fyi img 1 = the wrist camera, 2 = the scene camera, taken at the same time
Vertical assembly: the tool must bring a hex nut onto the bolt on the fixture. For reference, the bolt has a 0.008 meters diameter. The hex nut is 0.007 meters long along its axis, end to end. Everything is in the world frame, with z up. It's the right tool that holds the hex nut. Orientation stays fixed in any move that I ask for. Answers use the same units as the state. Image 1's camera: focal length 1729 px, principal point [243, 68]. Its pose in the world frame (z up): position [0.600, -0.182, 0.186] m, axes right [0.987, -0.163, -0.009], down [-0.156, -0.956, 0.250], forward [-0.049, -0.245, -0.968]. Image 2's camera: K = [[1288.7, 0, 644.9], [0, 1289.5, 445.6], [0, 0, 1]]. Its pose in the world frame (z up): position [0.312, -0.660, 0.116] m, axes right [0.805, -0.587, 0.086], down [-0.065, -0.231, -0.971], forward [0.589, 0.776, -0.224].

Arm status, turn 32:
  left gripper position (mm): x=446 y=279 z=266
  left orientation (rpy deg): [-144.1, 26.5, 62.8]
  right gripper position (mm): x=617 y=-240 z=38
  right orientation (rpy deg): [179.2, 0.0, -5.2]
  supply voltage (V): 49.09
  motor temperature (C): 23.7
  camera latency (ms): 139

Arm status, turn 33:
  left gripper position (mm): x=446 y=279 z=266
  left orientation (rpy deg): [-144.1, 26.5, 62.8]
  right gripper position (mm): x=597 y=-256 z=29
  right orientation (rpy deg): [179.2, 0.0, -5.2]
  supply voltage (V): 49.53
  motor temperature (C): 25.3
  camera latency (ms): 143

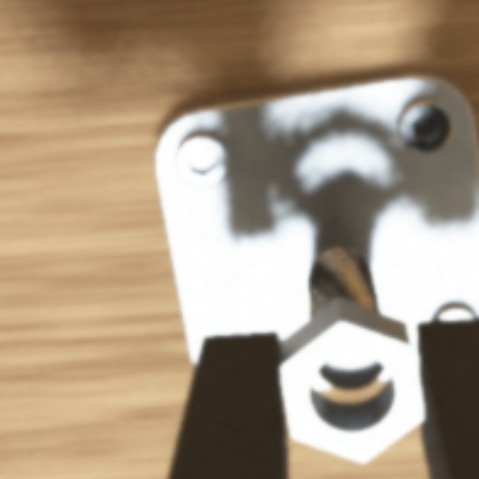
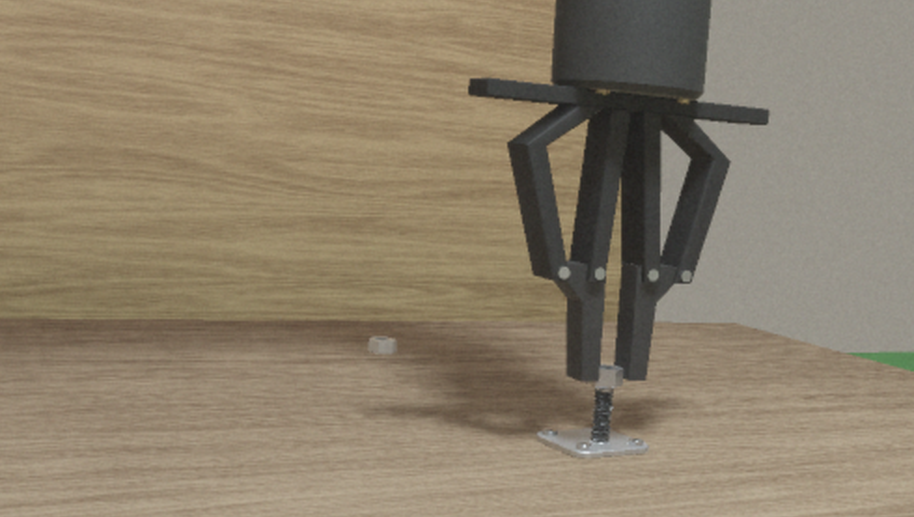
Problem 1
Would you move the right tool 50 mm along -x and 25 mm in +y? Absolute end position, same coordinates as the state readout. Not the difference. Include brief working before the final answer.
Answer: Now at x=597 y=-256 z=29
Move by x=-50 y=25 z=0
x: 597 - 50 = 547
y: -256 + 25 = -231
z: 29 + 0 = 29
Answer: x=547 y=-231 z=29

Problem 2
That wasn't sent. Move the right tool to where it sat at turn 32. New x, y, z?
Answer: x=617 y=-240 z=38

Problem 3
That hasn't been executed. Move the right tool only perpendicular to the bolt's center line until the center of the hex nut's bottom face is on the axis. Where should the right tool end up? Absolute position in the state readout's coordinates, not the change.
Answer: x=597 y=-256 z=29
